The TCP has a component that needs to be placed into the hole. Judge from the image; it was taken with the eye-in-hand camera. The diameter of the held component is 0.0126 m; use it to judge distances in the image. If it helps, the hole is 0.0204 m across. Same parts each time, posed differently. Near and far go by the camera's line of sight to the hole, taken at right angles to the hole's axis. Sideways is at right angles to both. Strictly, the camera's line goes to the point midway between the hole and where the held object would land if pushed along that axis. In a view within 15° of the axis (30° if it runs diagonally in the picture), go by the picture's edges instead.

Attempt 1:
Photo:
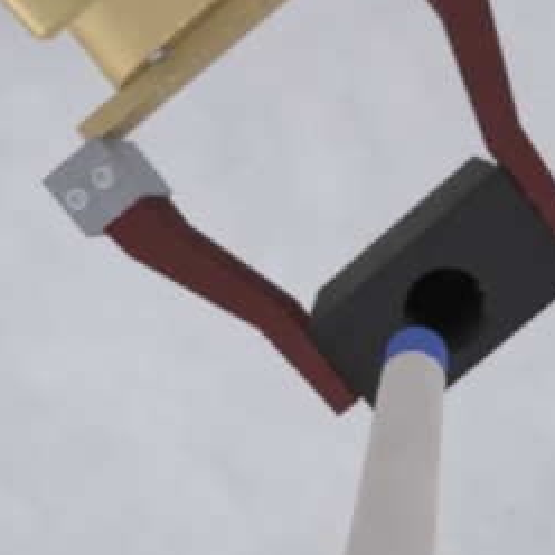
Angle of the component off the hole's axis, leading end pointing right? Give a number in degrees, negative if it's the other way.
+5.0

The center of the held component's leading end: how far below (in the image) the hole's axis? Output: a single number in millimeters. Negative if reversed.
+3.7

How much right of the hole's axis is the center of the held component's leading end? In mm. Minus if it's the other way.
-8.2
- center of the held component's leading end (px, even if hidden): (416, 353)
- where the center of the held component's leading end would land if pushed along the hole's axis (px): (411, 325)

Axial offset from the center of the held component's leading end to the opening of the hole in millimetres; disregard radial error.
Can't tell exactly from nearly end-on: probably 27 to 53 mm. A look from the side would help.

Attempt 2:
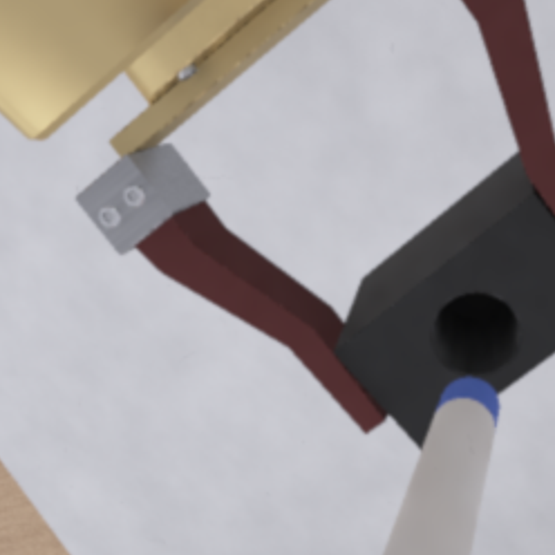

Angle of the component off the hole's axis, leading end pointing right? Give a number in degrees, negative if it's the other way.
+4.4

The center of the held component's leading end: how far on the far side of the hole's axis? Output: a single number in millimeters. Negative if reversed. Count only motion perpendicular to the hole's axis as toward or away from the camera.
+6.3

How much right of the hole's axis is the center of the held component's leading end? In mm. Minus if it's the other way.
-0.7
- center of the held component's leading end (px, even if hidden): (470, 404)
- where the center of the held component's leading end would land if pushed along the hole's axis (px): (472, 360)
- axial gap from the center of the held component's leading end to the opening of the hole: 26.6 mm

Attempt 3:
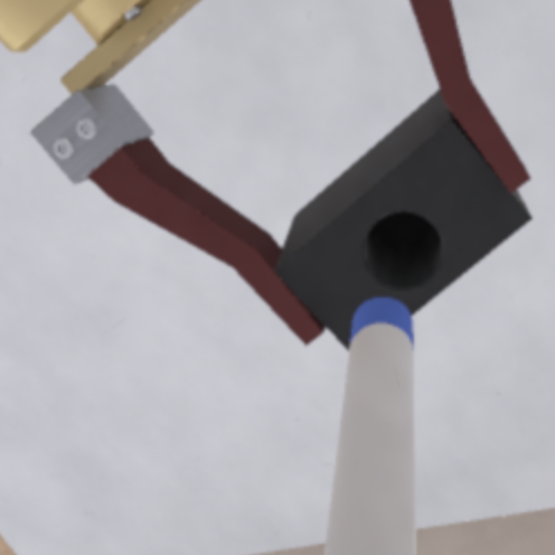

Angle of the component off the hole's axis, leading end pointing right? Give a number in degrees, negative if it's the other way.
+0.8

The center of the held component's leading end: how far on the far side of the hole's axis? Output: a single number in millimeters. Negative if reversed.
-0.6

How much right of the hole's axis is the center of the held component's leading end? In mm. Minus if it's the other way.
-4.8
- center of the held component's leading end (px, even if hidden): (383, 323)
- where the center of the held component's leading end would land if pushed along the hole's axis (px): (384, 248)
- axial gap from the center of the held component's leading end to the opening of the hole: 58.9 mm

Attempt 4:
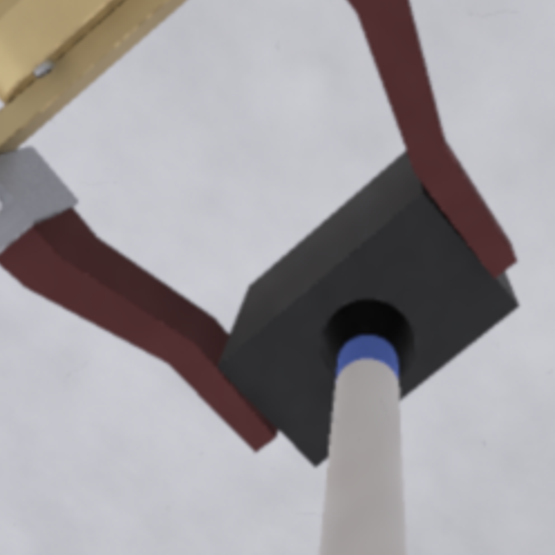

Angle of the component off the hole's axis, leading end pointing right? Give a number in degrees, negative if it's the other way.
0.0

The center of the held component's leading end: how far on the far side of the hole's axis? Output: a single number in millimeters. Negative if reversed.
0.0

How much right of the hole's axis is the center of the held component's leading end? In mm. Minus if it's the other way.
0.0
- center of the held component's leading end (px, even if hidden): (367, 361)
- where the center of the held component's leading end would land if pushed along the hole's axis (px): (368, 343)
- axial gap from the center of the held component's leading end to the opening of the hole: 11.4 mm

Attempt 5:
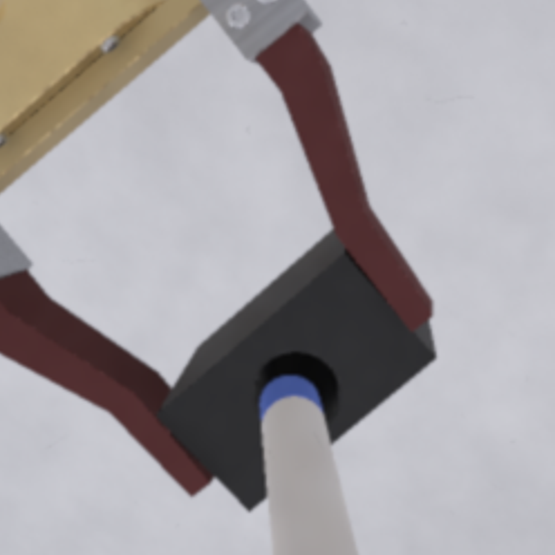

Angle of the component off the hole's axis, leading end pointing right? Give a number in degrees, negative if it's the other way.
-7.4

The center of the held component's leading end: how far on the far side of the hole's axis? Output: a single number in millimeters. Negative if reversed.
-5.9
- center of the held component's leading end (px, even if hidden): (289, 402)
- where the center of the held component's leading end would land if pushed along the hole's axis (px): (297, 369)
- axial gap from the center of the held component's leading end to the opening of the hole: 24.6 mm

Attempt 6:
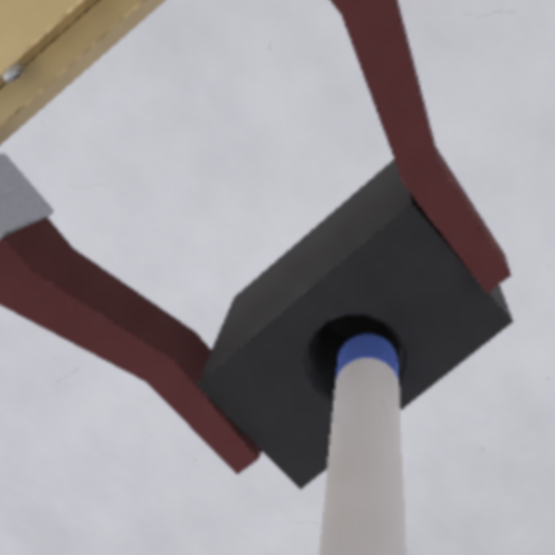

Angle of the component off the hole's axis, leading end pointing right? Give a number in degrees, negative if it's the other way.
0.0

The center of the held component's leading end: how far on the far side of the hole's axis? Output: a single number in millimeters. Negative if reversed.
-0.2

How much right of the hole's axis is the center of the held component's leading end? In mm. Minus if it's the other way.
+2.7
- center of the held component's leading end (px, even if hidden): (367, 360)
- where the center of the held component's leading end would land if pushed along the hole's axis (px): (367, 360)
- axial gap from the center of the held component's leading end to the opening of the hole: 0.2 mm

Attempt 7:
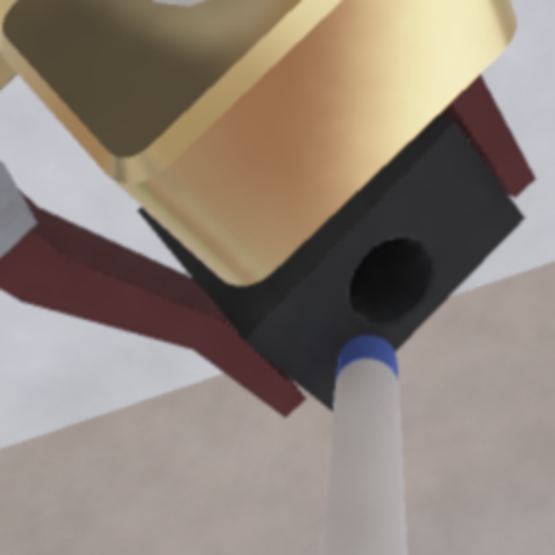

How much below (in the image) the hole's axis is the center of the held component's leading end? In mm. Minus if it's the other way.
+15.7
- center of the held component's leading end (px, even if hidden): (367, 361)
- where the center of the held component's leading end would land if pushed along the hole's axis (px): (356, 350)
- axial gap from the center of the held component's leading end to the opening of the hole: 4.9 mm

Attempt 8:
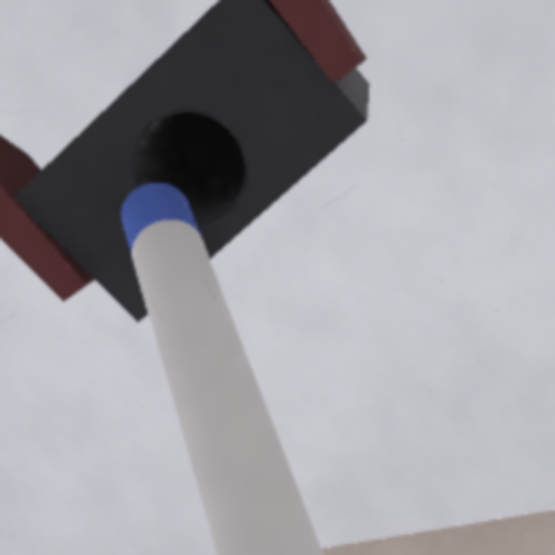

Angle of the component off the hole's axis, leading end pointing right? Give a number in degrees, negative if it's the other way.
-18.4

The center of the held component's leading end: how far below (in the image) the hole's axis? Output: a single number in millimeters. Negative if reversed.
+7.6

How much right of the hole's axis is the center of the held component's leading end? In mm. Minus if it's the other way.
-6.8
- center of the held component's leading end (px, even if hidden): (154, 210)
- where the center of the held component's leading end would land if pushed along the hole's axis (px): (157, 208)

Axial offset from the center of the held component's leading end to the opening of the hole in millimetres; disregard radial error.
Can't tell exactly from nearly end-on: probably 0 to 21 mm. A look from the side would help.
